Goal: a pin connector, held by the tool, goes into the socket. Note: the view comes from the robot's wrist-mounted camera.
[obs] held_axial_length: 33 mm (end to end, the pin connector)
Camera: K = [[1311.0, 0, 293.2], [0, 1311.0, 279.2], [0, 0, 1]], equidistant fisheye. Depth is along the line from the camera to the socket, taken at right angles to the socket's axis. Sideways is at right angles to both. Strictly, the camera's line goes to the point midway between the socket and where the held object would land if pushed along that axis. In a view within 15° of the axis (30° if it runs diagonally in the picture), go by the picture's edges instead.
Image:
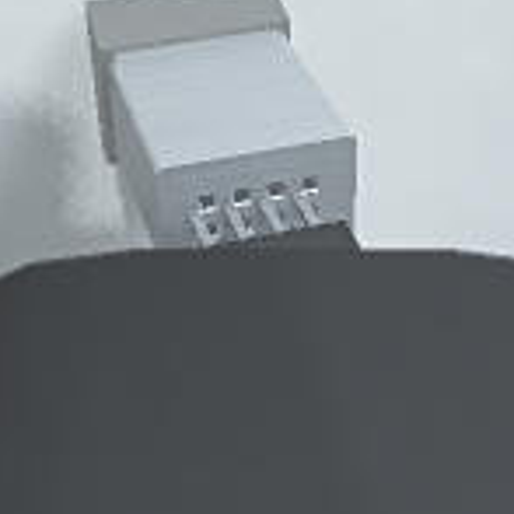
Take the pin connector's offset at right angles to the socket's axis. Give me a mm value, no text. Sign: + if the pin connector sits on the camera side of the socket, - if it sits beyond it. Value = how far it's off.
1.0
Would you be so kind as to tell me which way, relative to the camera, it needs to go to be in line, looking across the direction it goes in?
Away from the camera
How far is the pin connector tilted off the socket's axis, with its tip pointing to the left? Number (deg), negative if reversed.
0
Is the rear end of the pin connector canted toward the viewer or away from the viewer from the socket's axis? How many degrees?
0 degrees
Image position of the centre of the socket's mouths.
(259, 208)
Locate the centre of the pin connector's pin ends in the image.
(246, 220)
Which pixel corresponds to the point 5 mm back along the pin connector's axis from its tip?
(256, 240)
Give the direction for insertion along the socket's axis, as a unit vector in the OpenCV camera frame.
[-0.31, -0.58, 0.75]
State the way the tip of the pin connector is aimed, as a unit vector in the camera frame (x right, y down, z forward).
[-0.31, -0.58, 0.75]
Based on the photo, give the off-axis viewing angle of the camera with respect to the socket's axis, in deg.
38 degrees
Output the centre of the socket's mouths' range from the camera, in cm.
19.0 cm
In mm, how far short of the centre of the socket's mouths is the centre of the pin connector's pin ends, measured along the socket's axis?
2.4 mm
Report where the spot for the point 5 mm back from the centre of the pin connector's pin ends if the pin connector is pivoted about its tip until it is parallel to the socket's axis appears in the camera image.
(256, 240)
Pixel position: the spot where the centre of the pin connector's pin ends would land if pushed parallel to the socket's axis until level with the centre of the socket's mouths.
(241, 211)
